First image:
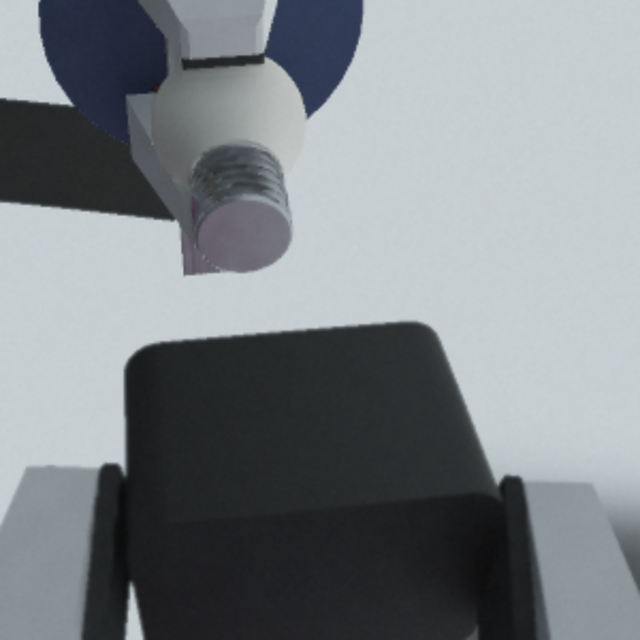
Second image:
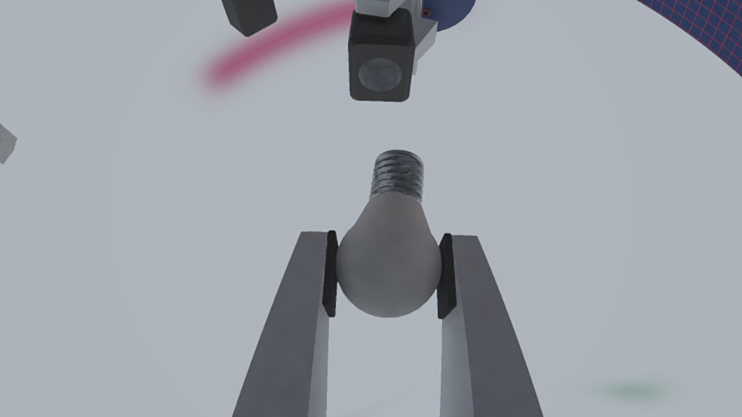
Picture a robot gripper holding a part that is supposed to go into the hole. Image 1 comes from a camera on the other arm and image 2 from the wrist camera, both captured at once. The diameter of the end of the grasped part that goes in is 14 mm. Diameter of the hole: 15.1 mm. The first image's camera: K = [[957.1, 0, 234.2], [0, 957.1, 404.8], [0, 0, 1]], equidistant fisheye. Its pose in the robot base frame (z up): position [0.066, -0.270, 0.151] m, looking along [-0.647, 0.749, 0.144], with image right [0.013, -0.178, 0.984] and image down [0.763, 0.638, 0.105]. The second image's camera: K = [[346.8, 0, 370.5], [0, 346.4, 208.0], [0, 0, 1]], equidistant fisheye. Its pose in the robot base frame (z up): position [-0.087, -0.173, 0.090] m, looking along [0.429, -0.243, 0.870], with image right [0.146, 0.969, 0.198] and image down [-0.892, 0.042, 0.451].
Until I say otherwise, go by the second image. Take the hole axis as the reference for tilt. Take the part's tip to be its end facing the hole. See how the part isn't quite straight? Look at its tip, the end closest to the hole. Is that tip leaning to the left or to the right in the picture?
Right
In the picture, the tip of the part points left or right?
right
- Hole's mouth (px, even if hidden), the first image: x=285, y=403
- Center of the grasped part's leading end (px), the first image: x=244, y=237
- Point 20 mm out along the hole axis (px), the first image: x=262, y=287
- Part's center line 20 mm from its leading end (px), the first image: x=233, y=156
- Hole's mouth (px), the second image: x=380, y=75
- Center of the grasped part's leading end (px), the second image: x=399, y=164
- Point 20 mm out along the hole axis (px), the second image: x=379, y=114
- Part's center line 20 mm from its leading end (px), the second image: x=392, y=228
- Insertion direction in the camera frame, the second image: [0.02, -0.86, 0.51]
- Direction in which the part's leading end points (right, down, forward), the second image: [0.13, -0.86, 0.49]
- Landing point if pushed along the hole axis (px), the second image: x=396, y=75
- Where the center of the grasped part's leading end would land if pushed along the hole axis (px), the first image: x=283, y=443
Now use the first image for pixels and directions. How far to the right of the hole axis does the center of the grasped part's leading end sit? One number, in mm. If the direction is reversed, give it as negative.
-1.0
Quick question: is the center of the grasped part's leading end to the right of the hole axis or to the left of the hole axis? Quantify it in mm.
1.0 mm left
